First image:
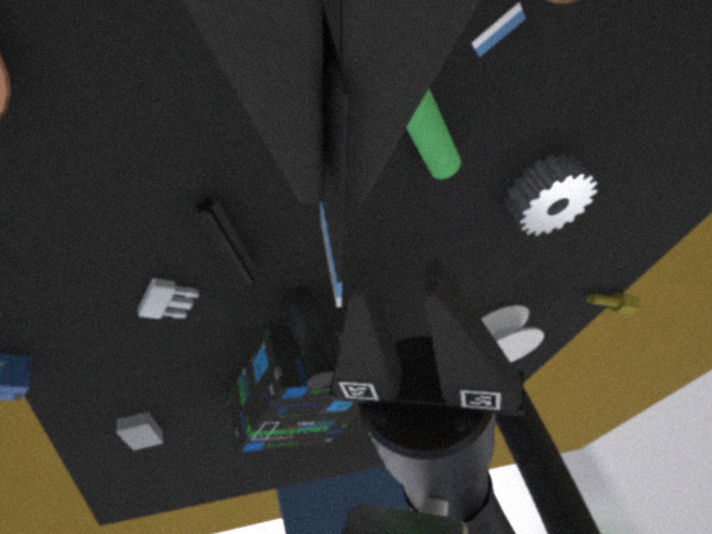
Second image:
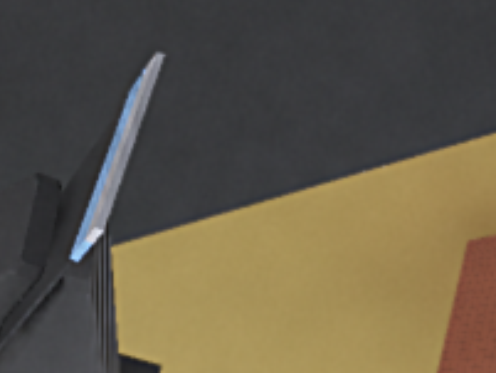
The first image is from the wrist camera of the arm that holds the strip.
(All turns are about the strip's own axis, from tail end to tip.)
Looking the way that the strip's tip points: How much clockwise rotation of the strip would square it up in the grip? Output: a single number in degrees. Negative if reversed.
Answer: 9
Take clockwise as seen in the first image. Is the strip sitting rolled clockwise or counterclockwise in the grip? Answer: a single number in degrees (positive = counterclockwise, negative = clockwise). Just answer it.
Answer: 9
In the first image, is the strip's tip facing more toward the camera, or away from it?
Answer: Away
